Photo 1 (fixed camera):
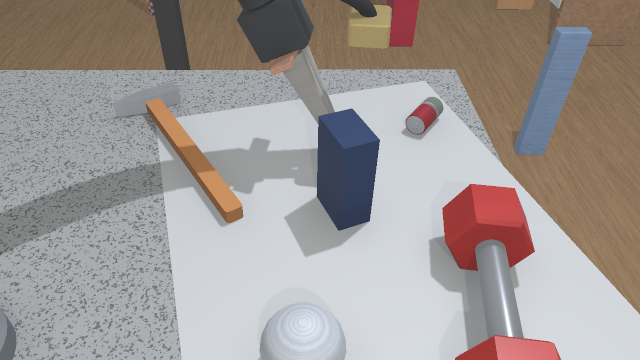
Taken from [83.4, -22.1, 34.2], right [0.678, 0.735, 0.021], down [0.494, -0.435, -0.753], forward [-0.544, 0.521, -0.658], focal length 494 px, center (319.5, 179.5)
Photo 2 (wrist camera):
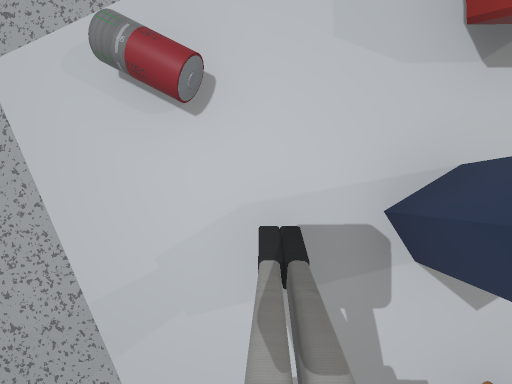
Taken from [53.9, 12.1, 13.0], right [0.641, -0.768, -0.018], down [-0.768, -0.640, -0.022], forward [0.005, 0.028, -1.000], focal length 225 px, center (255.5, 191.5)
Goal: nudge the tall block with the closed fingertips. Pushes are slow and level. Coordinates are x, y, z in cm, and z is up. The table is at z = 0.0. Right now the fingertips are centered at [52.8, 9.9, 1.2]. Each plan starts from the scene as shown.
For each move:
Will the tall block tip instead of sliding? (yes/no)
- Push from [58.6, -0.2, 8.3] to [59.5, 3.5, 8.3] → yes
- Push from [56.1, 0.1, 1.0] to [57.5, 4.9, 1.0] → no
